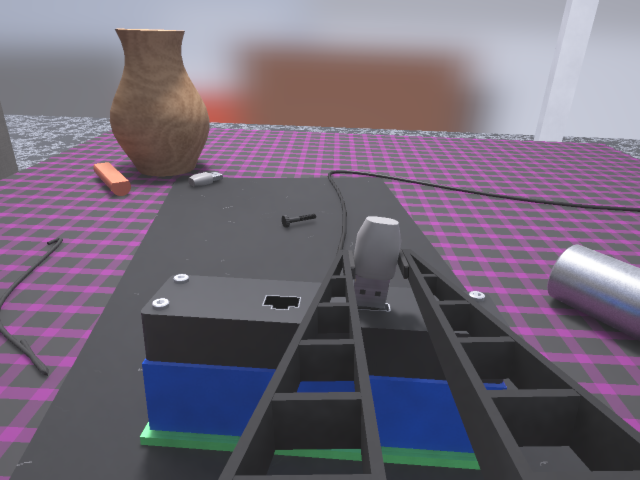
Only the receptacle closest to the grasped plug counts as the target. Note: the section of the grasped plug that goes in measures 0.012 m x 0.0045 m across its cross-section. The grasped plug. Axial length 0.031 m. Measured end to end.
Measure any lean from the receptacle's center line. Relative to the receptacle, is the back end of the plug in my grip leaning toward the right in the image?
Yes
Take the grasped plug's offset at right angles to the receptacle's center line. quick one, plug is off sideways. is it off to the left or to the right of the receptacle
to the left
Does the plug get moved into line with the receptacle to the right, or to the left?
right
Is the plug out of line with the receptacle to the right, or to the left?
left
